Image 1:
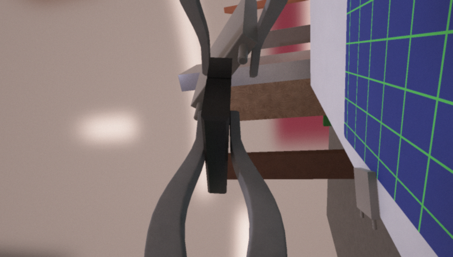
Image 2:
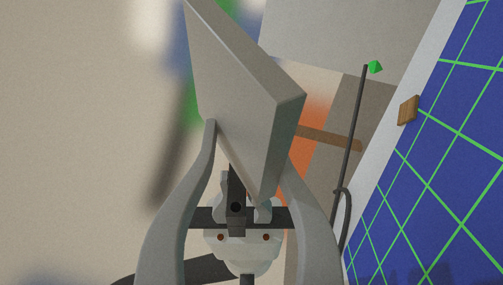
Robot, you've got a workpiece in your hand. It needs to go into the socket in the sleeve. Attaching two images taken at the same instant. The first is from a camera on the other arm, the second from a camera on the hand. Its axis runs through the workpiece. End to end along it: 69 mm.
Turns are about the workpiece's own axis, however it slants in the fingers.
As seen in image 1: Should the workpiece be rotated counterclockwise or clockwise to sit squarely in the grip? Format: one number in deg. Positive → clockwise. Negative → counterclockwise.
-31
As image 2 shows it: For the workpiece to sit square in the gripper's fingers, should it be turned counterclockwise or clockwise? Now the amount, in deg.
31° clockwise
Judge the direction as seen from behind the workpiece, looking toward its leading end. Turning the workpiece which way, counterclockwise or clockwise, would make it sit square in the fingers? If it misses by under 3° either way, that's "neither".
Clockwise
